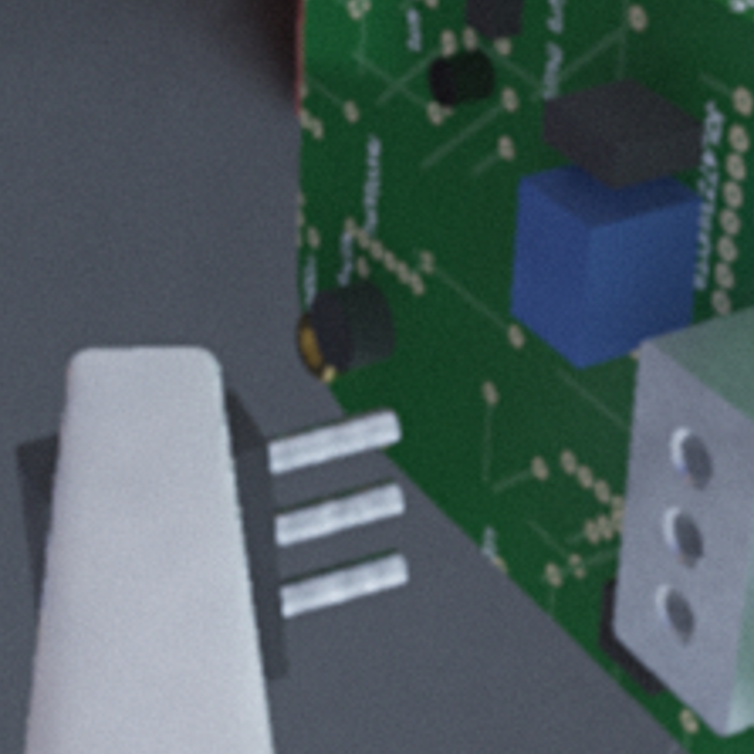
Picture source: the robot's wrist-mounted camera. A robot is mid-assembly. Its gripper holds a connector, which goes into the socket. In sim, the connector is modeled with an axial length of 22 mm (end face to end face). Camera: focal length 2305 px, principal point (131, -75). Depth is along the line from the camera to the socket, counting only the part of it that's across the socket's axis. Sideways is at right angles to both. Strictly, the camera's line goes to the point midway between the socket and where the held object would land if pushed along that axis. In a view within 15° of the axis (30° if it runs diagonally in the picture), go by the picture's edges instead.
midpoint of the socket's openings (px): (683, 538)
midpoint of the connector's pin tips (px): (395, 495)
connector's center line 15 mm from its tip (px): (154, 562)
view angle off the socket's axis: 56.8 degrees
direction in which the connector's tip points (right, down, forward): [0.95, -0.20, 0.24]
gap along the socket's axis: 8 mm
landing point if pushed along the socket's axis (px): (510, 457)
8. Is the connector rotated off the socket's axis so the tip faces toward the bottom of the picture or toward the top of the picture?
down
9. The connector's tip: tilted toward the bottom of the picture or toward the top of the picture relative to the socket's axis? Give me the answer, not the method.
down
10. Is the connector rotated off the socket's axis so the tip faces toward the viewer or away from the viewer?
toward
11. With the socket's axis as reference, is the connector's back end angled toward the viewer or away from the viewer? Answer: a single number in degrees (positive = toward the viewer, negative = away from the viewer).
-10.2
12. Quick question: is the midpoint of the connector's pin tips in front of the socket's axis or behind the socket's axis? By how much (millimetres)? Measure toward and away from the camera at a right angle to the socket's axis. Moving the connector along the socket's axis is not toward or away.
15 mm behind
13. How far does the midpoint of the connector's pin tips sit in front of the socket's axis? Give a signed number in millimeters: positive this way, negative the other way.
-15
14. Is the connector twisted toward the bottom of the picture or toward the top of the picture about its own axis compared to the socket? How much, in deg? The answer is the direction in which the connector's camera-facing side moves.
1.6 degrees up
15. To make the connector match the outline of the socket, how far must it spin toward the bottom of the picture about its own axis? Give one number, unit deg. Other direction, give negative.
1.6
